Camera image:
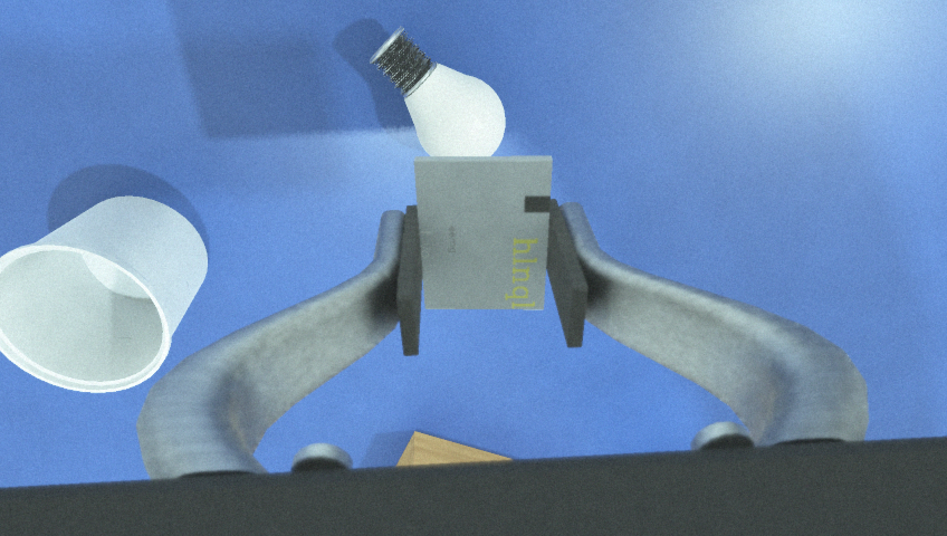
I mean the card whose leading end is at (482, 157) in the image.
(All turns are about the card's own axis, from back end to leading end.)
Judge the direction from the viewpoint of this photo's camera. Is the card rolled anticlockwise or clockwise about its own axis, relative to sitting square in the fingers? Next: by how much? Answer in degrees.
Clockwise, 4 degrees
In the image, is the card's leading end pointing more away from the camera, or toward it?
Toward
